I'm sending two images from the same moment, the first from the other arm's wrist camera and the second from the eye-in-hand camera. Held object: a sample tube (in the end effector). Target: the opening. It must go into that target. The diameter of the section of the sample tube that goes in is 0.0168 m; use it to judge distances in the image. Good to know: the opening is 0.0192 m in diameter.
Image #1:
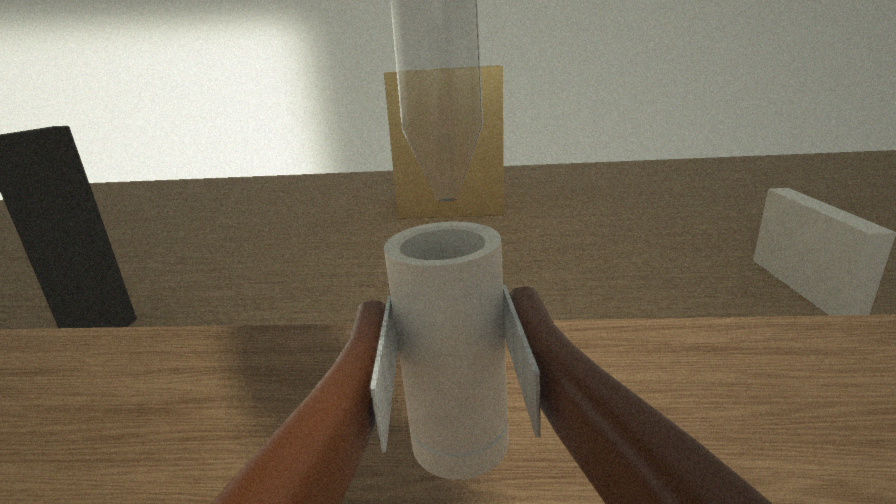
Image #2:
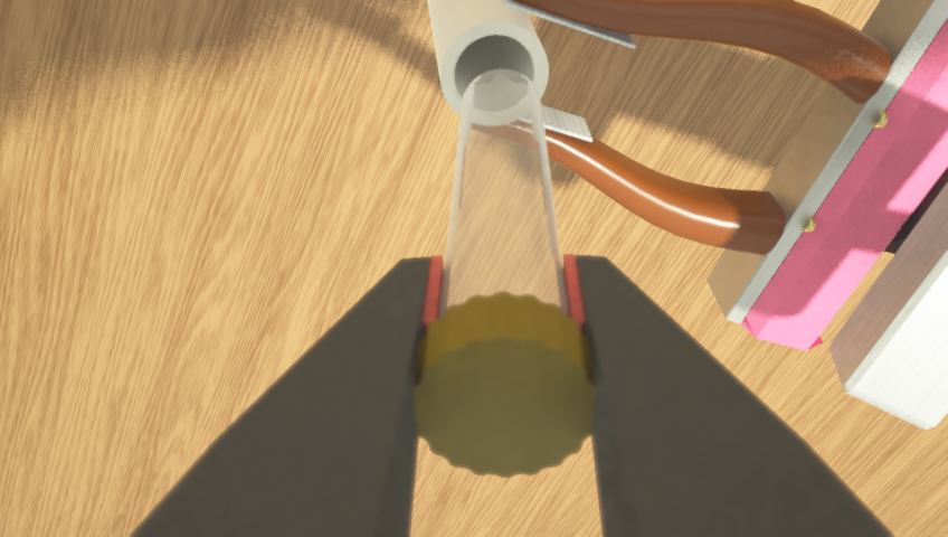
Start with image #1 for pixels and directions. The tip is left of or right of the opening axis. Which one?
right
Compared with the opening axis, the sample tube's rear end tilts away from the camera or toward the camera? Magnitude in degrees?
away, 8°
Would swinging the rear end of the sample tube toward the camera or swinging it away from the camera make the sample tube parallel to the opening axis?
toward
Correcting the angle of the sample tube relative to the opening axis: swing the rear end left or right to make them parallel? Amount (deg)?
left, 1°
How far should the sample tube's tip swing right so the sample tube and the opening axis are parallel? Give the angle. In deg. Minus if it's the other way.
1
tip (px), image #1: (447, 199)
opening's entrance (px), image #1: (442, 241)
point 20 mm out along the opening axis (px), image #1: (434, 150)
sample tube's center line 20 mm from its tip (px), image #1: (440, 102)
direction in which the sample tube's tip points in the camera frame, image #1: [0.07, 0.97, 0.25]
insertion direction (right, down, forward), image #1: [0.08, 0.92, 0.38]
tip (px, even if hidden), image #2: (501, 83)
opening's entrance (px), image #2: (494, 75)
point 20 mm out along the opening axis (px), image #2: (505, 111)
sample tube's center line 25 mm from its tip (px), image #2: (501, 126)
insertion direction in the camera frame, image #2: [-0.10, -0.59, 0.80]
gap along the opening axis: 9 mm
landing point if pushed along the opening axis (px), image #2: (496, 68)
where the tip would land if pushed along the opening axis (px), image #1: (450, 239)
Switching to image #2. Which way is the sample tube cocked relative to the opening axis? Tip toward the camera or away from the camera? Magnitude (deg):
away, 6°
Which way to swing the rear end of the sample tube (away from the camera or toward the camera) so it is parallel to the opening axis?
away
